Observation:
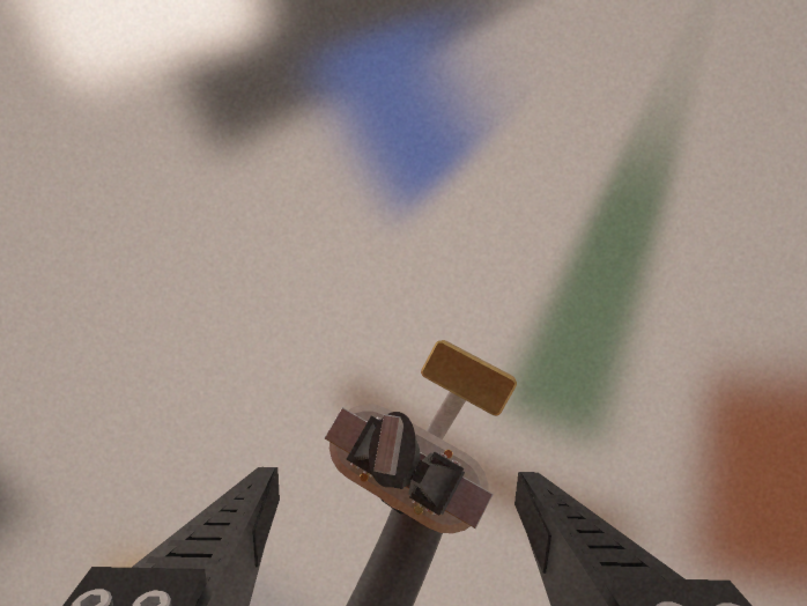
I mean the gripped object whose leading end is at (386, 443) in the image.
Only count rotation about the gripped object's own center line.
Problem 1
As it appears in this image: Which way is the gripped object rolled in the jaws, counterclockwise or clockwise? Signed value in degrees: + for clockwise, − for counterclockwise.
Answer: -20

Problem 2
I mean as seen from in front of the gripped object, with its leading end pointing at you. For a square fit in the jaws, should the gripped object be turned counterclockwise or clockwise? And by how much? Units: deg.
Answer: clockwise, 20°

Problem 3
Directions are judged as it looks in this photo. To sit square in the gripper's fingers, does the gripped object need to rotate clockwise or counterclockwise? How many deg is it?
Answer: clockwise, 20°

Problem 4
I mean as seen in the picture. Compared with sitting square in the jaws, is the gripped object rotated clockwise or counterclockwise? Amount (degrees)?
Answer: counterclockwise, 20°
